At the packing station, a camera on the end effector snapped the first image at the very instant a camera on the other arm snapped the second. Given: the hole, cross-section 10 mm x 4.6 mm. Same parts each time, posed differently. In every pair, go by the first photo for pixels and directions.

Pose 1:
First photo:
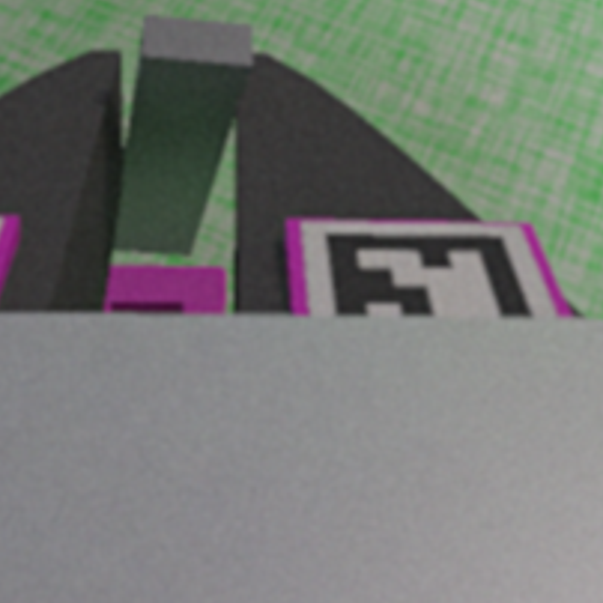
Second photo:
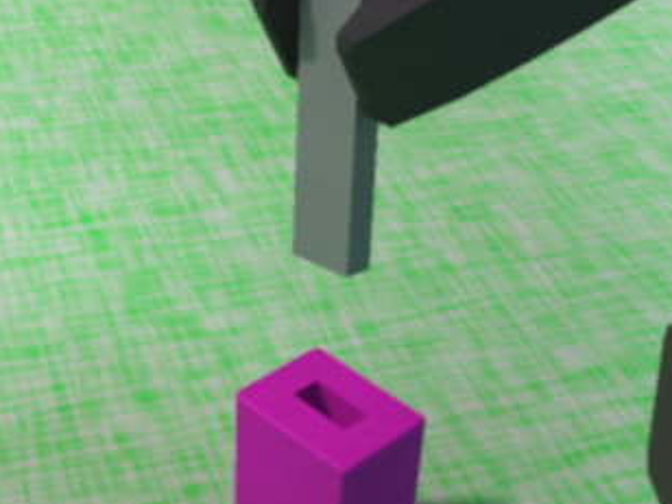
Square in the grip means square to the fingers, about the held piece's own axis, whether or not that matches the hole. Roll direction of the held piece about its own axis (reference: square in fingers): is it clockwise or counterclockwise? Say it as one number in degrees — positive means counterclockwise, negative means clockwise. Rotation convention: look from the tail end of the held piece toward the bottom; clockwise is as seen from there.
0
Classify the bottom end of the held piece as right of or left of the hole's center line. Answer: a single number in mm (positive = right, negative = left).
1.7
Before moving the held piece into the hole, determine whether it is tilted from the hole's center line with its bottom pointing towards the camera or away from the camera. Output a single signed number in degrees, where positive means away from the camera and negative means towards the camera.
8
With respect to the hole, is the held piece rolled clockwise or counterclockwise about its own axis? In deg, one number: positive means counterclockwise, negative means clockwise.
0
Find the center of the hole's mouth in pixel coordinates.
[146, 316]
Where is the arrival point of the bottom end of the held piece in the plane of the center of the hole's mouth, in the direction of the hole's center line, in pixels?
[158, 317]
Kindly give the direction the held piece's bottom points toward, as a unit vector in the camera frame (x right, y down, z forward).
[-0.17, 0.47, 0.86]

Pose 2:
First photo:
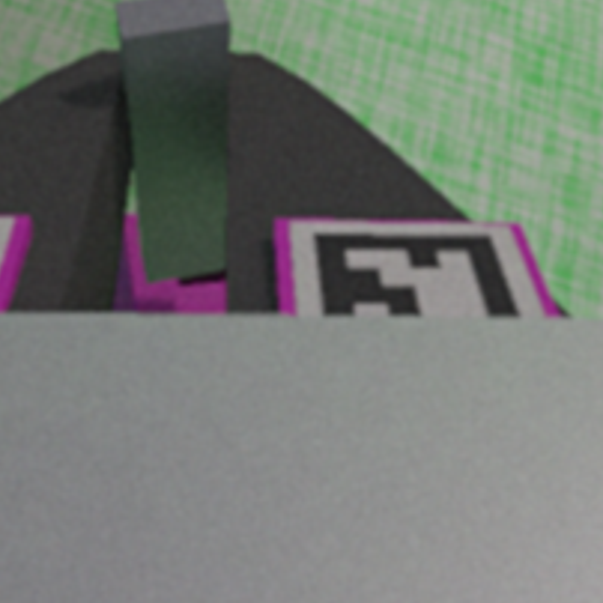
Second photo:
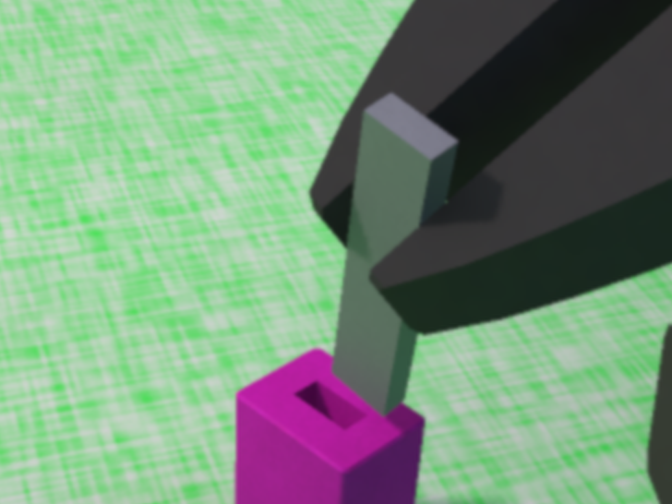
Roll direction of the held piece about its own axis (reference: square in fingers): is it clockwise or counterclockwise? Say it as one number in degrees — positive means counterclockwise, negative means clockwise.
13
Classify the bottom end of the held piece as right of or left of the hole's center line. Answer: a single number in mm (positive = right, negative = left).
-5.2
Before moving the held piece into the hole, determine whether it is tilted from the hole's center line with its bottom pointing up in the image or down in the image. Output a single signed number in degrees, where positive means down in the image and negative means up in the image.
7
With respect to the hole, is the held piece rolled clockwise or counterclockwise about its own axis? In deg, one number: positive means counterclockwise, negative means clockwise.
1
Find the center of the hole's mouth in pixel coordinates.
[213, 265]
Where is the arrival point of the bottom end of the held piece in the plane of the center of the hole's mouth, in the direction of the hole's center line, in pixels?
[172, 278]
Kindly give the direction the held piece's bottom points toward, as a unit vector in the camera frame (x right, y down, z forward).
[-0.04, 0.58, 0.81]

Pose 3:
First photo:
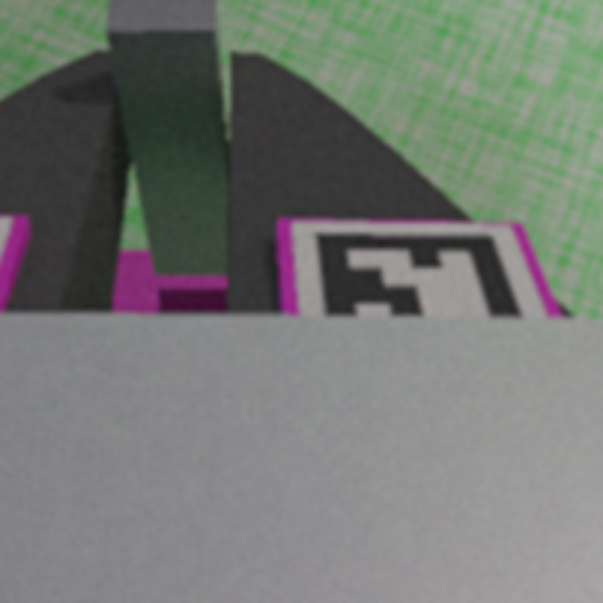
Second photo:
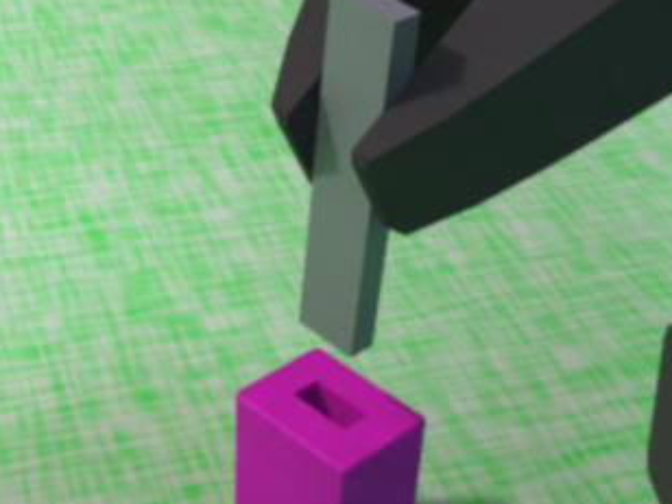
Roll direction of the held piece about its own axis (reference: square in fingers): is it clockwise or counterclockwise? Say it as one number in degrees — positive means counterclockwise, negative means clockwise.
0
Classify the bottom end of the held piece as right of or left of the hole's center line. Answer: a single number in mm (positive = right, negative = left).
0.0
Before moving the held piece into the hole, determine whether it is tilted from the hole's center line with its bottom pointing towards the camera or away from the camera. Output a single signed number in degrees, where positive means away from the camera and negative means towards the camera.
0
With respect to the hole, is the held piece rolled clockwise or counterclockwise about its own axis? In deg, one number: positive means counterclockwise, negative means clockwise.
0
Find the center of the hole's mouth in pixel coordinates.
[196, 304]
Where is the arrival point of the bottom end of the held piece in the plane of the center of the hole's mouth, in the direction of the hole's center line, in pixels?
[196, 304]
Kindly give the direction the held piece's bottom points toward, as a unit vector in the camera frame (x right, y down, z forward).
[0.01, 0.58, 0.81]

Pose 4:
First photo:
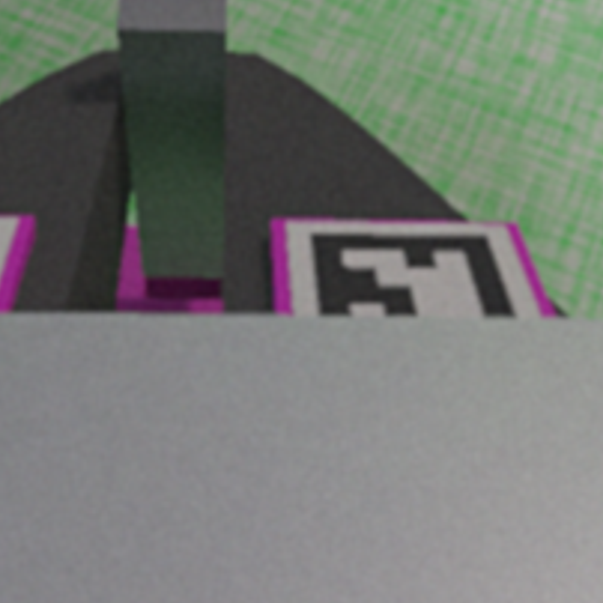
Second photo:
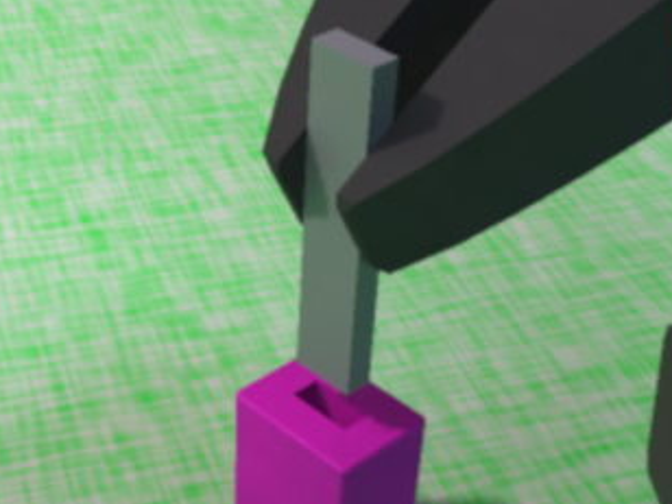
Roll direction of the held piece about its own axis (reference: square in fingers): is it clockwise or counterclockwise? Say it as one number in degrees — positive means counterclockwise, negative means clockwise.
0
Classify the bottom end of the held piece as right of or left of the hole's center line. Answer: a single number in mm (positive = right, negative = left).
0.0
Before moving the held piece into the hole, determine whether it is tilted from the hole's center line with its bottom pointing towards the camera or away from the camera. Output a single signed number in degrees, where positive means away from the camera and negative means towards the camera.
0
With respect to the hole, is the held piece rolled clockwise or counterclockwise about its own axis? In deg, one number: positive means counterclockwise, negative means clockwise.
0
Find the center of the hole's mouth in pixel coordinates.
[183, 282]
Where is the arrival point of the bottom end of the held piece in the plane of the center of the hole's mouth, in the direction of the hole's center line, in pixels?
[183, 282]
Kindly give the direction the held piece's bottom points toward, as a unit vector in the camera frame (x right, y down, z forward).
[-0.04, 0.58, 0.81]
